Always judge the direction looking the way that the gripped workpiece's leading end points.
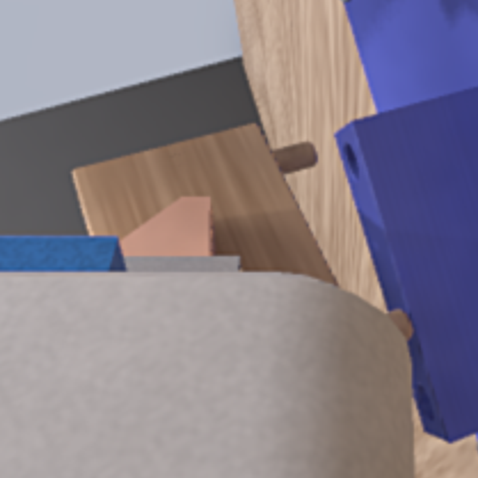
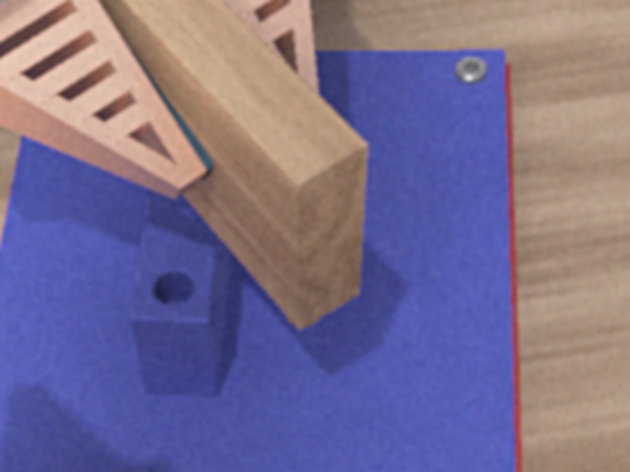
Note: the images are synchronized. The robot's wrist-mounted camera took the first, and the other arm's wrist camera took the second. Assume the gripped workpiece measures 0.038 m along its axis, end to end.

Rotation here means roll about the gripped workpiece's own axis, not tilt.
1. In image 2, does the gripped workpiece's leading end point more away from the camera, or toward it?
away

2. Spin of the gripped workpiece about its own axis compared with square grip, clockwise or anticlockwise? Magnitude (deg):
clockwise, 4.1°
